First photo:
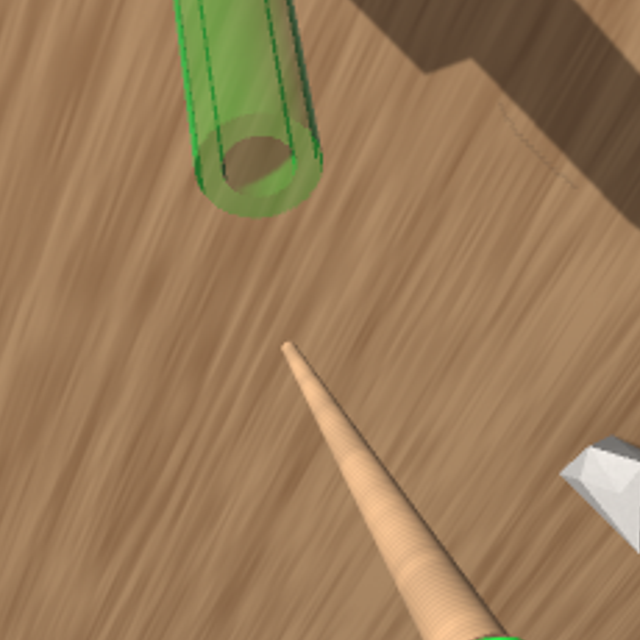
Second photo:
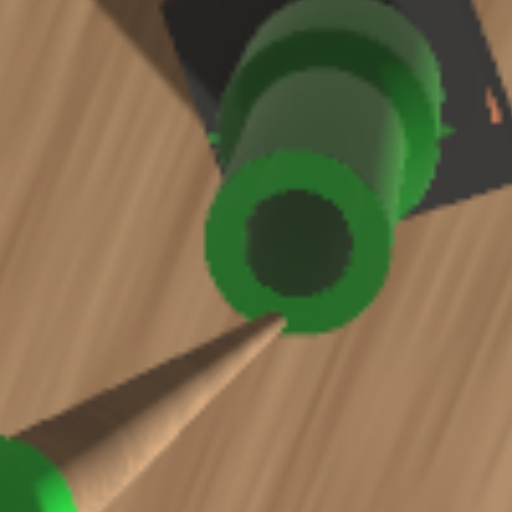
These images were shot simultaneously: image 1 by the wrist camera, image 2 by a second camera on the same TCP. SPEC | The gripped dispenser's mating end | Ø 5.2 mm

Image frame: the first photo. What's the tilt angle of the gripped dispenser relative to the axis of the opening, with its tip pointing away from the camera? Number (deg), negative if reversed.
1

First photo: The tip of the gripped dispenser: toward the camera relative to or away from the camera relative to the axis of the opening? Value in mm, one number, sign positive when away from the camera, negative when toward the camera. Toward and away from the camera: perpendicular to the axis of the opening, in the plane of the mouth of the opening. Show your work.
Tip at (288, 346), opening at (259, 166)
Gap along the axis ≈ 20.6 mm
Pushed straight in, it lands at (259, 166)
Its miss has a component of 0.1 px away from the camera
Scale that way ≈ 10.16 px/mm
Offset = 0.1 / 10.16 = 0.0 mm
So: 0.0

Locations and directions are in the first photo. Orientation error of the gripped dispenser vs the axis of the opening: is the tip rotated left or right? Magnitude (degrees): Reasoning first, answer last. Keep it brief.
Tip at (288, 346)
20 mm back along its center line: (399, 530)
If it were straight, that would be at (320, 554)
The difference has a component of 81.1 px right
At about 14.79 px/mm, that's 81.1 / 14.79 = 5.5 mm
Its tail end leans asin(5.5 / 20) = 16° that way, so its tip points left
So: 16° left

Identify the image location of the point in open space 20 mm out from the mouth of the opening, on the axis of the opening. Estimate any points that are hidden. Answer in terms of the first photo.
(286, 341)

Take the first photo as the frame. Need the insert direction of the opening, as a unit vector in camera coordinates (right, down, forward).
[-0.15, -0.81, 0.57]

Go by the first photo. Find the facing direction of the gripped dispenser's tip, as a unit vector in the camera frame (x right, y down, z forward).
[-0.41, -0.73, 0.55]

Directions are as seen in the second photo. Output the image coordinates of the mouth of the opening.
(297, 243)

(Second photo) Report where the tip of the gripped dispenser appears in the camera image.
(274, 321)

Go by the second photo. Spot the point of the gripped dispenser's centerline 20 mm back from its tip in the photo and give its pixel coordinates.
(124, 428)

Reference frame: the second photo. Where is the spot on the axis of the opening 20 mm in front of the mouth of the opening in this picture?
(276, 318)

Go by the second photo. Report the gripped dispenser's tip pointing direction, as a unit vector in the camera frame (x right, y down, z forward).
[0.46, -0.08, 0.89]

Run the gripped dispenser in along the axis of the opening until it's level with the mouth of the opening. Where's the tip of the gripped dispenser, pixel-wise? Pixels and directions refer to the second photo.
(296, 243)
